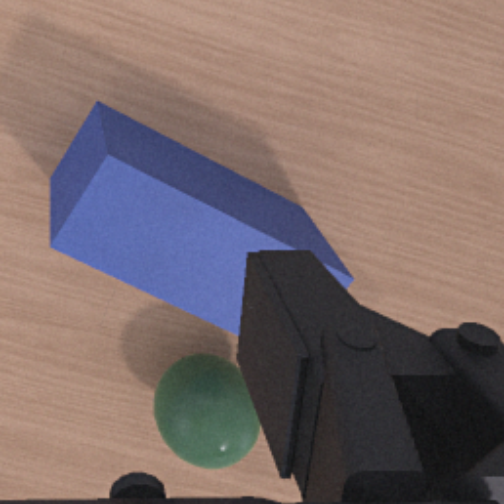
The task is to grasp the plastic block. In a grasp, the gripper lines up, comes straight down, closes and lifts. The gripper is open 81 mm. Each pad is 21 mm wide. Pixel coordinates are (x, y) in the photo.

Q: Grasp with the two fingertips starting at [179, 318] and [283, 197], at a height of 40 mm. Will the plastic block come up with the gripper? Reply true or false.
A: true
